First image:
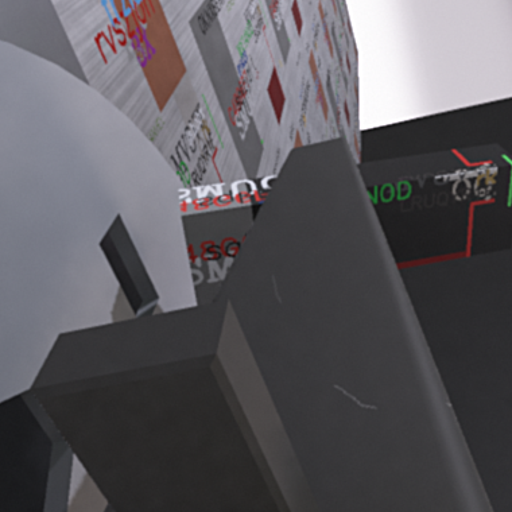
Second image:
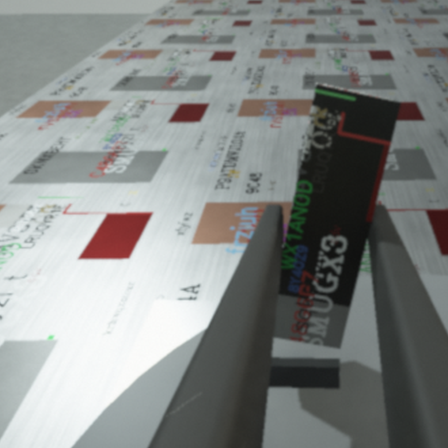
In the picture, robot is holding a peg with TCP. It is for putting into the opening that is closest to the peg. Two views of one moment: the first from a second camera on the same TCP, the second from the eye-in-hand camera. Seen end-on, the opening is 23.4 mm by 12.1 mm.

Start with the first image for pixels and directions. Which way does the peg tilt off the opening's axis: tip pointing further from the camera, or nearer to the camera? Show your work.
If it were straight, the peg would be seen about 68° from end-on
It's seen about 88° from end-on
Its tail end leans 88 - 68 = 20° further from the camera, so its tip points nearer to the camera
=> Nearer
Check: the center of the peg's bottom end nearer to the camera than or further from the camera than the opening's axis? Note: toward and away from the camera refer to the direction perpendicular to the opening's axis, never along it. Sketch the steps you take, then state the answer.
The first image: tip at (187, 247), opening at (131, 272)
The second image: tip at (303, 333), opening at (303, 372)
Let g be the gap along the axis, d the offset away from the first image's camera, and s the offset downward in the first image
s ≈ -3.0 mm
In the first image it looks 12.5 mm out along the axis: 0.89 g + 0.45 d + 0.01 s = 12.5
In the second image it looks 0.7 mm across the axis (right is positive): 0.59 d + 0.81 s = 0.7
Solving: g = 11.4 mm, d = 5.3 mm
=> Further
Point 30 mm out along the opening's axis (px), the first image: (264, 246)
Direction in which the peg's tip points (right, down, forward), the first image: [-0.97, 0.15, -0.20]
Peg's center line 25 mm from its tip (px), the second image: (319, 260)
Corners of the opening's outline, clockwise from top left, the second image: (268, 357), (339, 358), (339, 388), (264, 387)
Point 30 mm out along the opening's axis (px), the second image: (300, 301)
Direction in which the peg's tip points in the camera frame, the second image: [-0.21, 0.94, 0.27]
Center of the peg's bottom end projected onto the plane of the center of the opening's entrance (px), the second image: (304, 358)
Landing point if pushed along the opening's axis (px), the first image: (140, 257)
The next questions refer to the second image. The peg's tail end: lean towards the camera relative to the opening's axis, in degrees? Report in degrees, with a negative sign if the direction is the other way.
-15
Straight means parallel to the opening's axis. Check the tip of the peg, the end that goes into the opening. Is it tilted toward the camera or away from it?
Toward the camera
